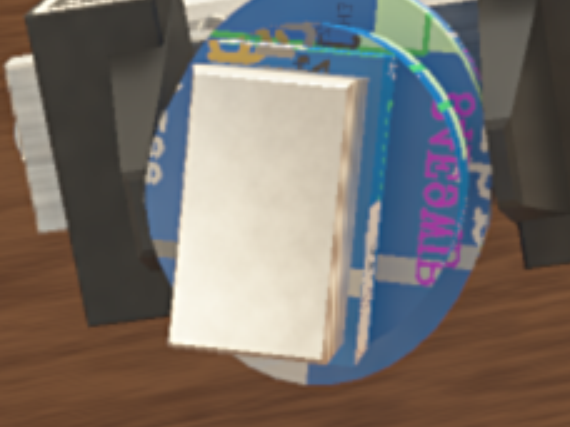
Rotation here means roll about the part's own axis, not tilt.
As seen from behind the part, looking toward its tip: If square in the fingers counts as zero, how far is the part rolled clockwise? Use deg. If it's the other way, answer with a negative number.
-14
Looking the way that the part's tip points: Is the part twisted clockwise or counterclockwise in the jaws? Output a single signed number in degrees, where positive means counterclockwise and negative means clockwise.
14
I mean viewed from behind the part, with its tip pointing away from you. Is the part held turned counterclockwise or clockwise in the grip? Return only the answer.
Counterclockwise
